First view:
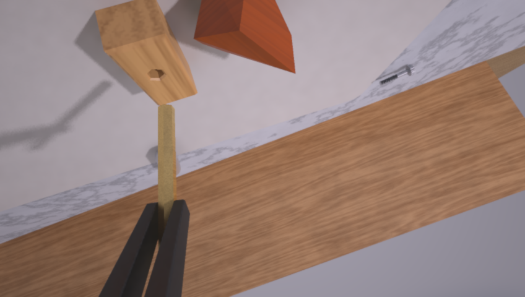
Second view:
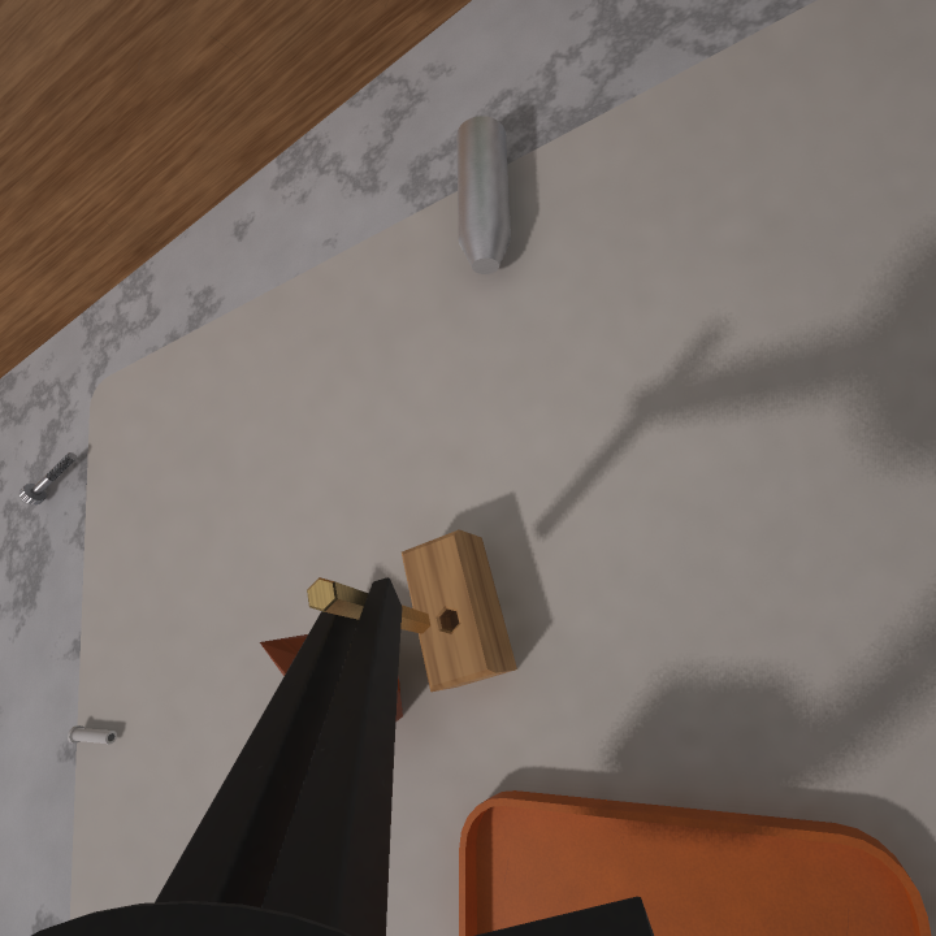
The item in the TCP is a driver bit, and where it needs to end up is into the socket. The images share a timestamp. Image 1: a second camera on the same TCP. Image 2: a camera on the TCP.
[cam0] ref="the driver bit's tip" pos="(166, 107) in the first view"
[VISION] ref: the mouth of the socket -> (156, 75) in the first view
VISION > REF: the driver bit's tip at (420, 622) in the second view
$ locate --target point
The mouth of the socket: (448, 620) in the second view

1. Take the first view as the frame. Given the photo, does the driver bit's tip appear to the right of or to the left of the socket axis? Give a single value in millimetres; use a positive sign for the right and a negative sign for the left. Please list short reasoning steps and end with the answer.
Leading end at (166, 107), socket at (156, 75)
Gap along the axis ≈ 20.3 mm
Pushed straight in, it lands at (157, 73)
Its miss has a component of 1.2 px to the right
Scale that way ≈ 2.01 px/mm
Offset = 1.2 / 2.01 = 0.6 mm
Answer: +0.6
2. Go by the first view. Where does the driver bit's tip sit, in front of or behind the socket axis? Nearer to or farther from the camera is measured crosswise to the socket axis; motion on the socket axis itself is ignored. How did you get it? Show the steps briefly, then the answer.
The first view: leading end at (166, 107), socket at (156, 75)
The second view: leading end at (420, 622), socket at (448, 620)
Let g be the gap along the axis, d the offset away from the first view's camera, and s the offset to the right in the first view
s ≈ 0.6 mm
In the first view it looks 15.7 mm out along the axis: 0.81 g + 0.59 d = 15.7
In the second view it looks 1.3 mm across the axis (down is positive): -1.0 d + 0.07 s = 1.3
Solving: g = 20.3 mm, d = -1.3 mm
Answer: In front
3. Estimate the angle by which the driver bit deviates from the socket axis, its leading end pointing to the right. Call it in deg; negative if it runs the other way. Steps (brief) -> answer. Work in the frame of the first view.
Leading end at (166, 107)
50 mm back along its center line: (167, 207)
If it were straight, that would be at (192, 201)
The difference has a component of 26.3 px to the left
At about 2.35 px/mm, that's 26.3 / 2.35 = 11.2 mm
Its tail end leans asin(11.2 / 50) = 13° that way, so its leading end points to the right
Answer: +13
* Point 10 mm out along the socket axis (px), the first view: (160, 91)
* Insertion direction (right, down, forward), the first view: [-0.34, -0.91, 0.23]
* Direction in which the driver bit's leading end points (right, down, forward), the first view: [-0.11, -0.96, 0.25]
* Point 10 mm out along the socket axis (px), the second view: (435, 619)
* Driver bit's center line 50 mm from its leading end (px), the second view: (368, 607)
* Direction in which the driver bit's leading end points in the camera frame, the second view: [0.20, 0.33, 0.92]
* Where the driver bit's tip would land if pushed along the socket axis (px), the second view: (446, 623)
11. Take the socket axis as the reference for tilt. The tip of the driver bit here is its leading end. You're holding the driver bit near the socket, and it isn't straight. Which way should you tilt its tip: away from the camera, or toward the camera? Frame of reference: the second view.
toward
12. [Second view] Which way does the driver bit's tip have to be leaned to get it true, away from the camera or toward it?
Toward
